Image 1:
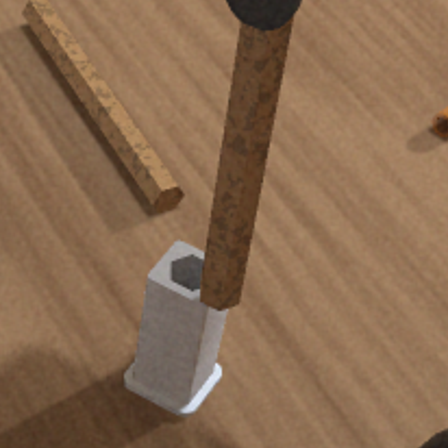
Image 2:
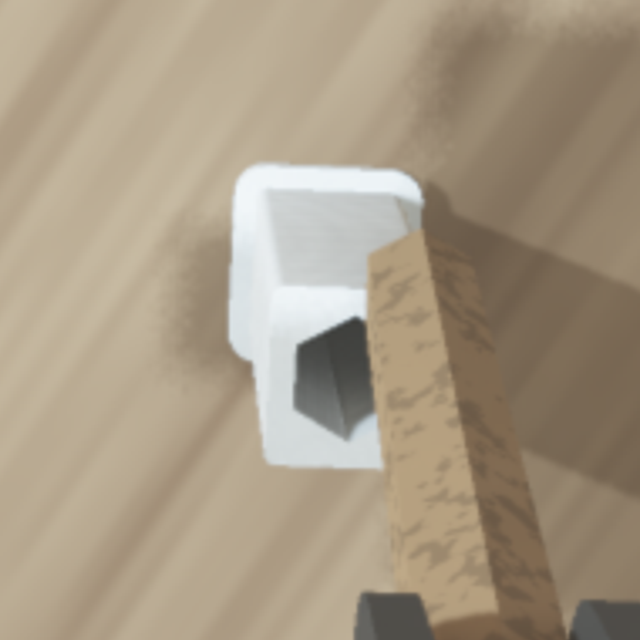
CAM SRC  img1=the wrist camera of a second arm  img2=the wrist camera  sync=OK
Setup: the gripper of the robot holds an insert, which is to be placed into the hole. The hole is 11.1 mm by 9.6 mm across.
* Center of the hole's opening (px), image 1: (192, 272)
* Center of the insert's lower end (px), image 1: (219, 295)
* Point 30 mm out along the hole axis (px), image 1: (211, 169)
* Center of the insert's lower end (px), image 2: (417, 284)
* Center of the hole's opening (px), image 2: (352, 379)
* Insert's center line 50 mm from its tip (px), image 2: (462, 532)
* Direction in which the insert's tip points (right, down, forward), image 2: [0.03, -0.24, 0.97]
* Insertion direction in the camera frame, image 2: [-0.02, -0.19, 0.98]
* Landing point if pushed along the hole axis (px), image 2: (414, 276)
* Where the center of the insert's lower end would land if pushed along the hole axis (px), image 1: (217, 303)

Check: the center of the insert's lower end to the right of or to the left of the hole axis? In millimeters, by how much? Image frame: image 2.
Right, 7.4 mm

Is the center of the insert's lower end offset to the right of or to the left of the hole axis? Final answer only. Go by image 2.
Right

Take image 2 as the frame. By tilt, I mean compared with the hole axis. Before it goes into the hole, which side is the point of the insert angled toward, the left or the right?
It's angled toward the right.

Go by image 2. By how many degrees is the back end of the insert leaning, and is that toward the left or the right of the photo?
3.0°, toward the left.

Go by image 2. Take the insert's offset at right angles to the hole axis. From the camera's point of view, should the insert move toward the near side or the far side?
Toward the far side.

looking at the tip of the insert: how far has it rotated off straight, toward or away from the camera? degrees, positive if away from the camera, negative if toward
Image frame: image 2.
-1.8°

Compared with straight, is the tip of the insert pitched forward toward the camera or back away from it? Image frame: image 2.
The tip is pitched forward toward the camera.

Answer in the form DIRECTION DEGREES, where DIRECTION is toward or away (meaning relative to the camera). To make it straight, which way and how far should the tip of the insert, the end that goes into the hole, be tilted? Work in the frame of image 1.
away 3.1
